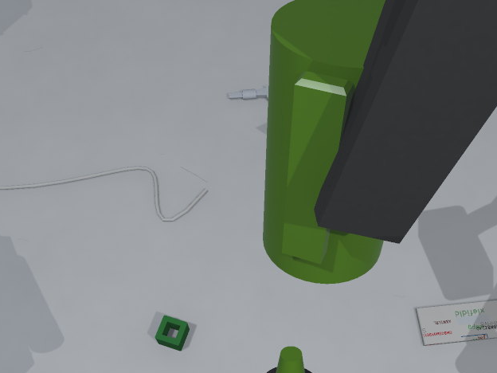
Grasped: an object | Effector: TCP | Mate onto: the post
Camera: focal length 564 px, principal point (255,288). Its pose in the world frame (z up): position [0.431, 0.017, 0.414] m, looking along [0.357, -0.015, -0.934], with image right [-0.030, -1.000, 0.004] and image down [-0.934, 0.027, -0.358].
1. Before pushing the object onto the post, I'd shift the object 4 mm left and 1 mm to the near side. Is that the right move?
No. Tilt the object's rear end 3 degrees left and 10 degrees to the far side, pivoting on its leading end. Then make that move, and push it straight on.
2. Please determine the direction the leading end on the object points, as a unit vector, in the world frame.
[-0.34, 0.02, -0.94]
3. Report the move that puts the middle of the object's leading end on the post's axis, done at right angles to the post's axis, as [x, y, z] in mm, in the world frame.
[-0.4, 3.9, 0.2]
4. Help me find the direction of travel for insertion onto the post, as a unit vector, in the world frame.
[-0.51, 0.00, -0.86]
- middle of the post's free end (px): (291,353)
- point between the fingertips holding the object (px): (340,177)
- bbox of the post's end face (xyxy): [280, 346, 302, 361]
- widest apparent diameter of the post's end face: 22 px
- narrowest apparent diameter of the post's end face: 15 px
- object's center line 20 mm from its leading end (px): (339,121)
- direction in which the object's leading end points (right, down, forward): [-0.02, 0.65, 0.76]
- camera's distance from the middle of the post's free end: 9.7 cm
